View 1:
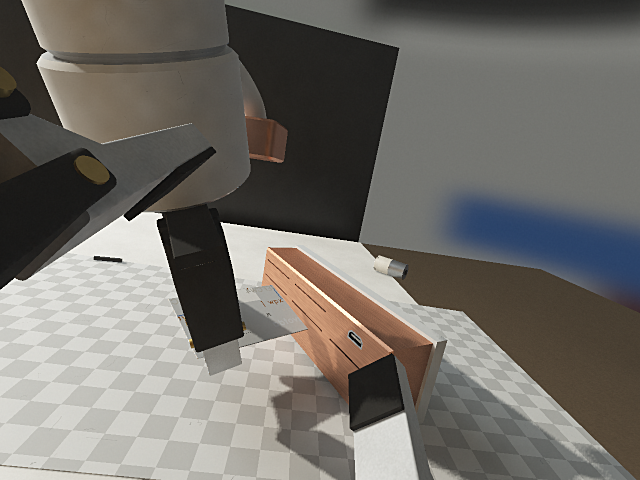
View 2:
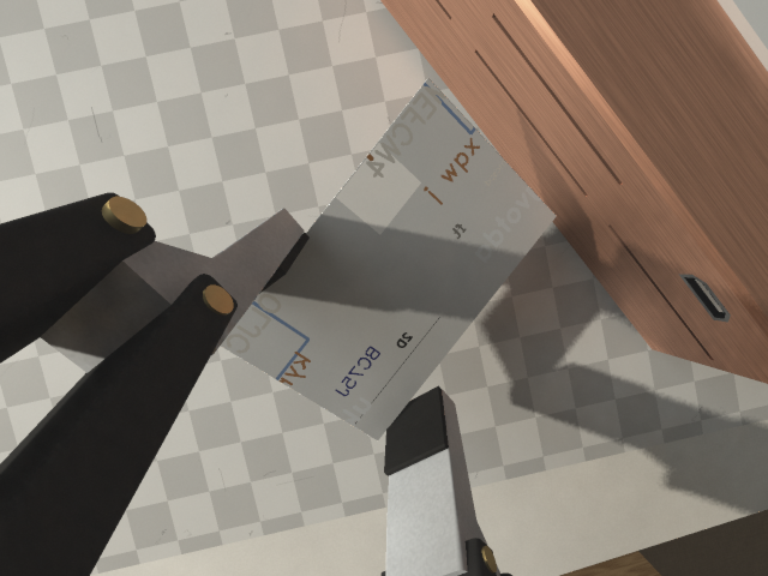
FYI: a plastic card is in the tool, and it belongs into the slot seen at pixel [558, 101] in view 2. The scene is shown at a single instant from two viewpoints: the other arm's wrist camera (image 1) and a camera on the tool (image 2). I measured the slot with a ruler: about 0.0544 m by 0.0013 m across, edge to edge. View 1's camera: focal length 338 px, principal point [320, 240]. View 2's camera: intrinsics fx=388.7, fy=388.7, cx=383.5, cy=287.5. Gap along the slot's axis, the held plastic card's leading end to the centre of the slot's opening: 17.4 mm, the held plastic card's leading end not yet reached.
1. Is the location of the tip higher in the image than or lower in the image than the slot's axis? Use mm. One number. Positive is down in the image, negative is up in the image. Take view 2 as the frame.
+0.2
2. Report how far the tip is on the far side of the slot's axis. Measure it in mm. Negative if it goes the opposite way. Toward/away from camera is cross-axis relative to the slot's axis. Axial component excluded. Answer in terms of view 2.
+6.9
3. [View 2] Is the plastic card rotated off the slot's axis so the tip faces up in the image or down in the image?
Up
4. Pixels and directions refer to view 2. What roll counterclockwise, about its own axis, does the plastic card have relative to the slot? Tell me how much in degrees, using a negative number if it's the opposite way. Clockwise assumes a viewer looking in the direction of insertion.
-16
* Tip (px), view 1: [288, 305]
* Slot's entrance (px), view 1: [309, 296]
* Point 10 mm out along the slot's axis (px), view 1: [298, 297]
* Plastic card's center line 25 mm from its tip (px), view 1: [262, 310]
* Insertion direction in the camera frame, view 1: [0.85, 0.03, 0.52]
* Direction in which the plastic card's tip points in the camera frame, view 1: [0.73, -0.02, 0.69]
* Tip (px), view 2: [497, 152]
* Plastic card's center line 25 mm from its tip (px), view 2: [440, 224]
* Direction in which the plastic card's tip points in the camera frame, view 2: [0.62, -0.78, -0.01]
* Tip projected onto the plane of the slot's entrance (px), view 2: [546, 112]
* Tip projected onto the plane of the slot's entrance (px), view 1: [307, 304]
